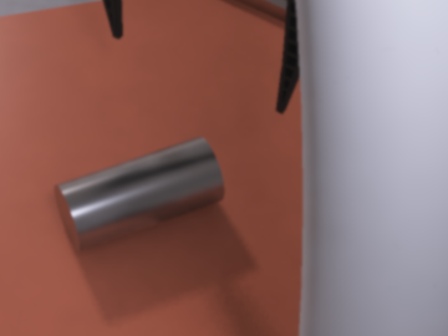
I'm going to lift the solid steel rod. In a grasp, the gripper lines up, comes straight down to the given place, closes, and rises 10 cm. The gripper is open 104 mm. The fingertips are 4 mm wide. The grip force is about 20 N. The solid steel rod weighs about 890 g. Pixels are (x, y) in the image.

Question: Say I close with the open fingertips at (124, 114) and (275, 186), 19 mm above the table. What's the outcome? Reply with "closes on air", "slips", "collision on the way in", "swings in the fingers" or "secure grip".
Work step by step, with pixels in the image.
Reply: Way in: clear.
The fingers overlap it by 16 mm from their tips.
They meet a corner or a slope.
That's too steep for friction to hold.
Answer: slips
